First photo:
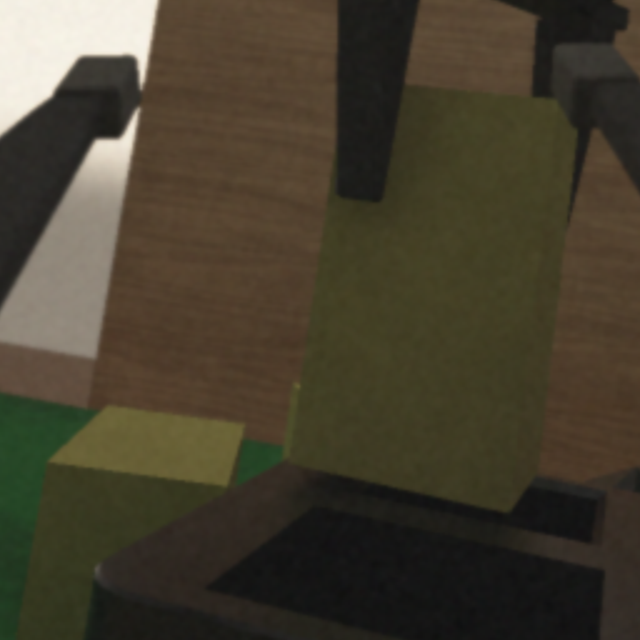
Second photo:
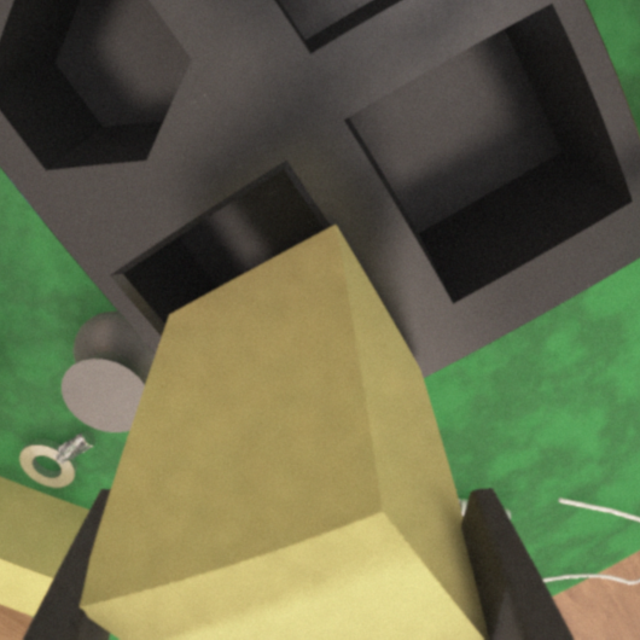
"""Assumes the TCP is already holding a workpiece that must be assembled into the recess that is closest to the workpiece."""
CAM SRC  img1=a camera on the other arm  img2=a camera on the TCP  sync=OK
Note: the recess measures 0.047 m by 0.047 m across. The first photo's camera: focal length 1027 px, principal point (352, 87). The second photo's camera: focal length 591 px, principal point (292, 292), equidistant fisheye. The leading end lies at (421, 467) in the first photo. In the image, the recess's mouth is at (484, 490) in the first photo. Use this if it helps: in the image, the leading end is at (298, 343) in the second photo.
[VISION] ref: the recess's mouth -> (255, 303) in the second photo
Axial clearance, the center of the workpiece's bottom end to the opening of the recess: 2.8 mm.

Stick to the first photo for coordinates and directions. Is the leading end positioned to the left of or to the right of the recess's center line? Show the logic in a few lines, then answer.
Leading end at (421, 467), recess at (484, 490)
Gap along the axis ≈ 2.8 mm
Pushed straight in, it lands at (419, 480)
Its miss has a component of 65.7 px left
Scale that way ≈ 4.66 px/mm
Offset = 65.7 / 4.66 = 14.1 mm
Final answer: left
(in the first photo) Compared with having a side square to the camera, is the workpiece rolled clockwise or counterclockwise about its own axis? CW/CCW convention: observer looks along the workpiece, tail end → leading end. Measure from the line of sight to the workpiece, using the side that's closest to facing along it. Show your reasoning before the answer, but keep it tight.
Across its leading end, its midline runs from (323, 446) to (525, 490)
Square to the camera, that would run from (319, 449) to (525, 485)
So it's rolled about 12° clockwise
Final answer: clockwise
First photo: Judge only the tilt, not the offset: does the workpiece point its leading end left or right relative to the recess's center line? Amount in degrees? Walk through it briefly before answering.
Leading end at (421, 467)
50 mm back along its center line: (451, 237)
If it were straight, that would be at (450, 237)
The difference has a component of 0.7 px right
At about 4.49 px/mm, that's 0.7 / 4.49 = 0.2 mm
Its tail end leans asin(0.2 / 50) = 0° that way
Final answer: 0 degrees
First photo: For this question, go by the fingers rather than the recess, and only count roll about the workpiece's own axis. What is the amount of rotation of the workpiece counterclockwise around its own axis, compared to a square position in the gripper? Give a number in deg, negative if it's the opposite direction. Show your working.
Across its leading end, its midline runs from (323, 446) to (525, 490)
Square in the fingers, that would run from (352, 441) to (501, 497)
So it's rolled about 31° counterclockwise
Final answer: +31
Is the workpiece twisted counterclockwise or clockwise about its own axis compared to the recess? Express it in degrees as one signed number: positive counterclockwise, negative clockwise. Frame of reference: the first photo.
-2
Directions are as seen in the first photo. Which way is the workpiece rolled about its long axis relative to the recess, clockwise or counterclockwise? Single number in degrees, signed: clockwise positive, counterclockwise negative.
+2
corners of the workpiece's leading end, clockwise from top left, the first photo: (288, 463), (353, 431), (538, 471), (508, 513)
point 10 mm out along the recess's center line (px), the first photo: (490, 443)
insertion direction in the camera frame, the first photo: [-0.14, 0.98, -0.14]
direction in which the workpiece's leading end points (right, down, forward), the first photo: [-0.14, 0.98, -0.14]
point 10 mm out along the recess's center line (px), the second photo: (253, 325)
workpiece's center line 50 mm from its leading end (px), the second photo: (300, 497)
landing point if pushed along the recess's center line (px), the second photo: (298, 337)
